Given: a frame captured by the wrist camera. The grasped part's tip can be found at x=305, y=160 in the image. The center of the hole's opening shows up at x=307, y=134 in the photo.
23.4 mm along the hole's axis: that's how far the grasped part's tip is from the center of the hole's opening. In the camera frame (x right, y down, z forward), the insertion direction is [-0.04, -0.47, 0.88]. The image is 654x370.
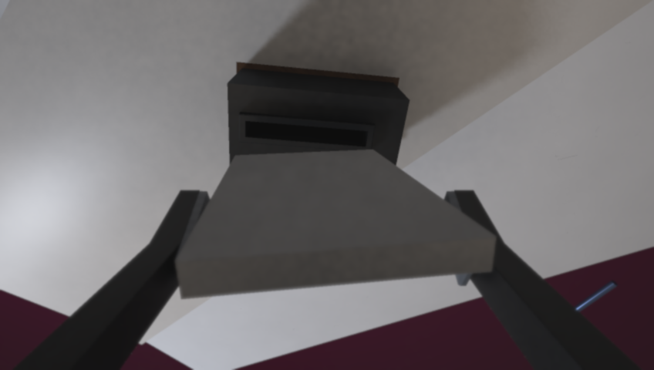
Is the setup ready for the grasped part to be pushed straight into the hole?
No. Swing the grasped part's tail end 5 degrees left and 12 degrees farther from the camera, pivoting on its tip. Turn it 6 degrees clockwise, as seen from its tail end. Shift the grasped part 2.7 mm closer to the camera. Then guide it straight in.
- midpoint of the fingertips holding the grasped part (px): x=326, y=203
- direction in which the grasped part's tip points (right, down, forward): [-0.13, -0.28, 0.95]
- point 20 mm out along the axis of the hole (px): x=306, y=151
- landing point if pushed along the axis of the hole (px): x=306, y=139
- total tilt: 13 degrees
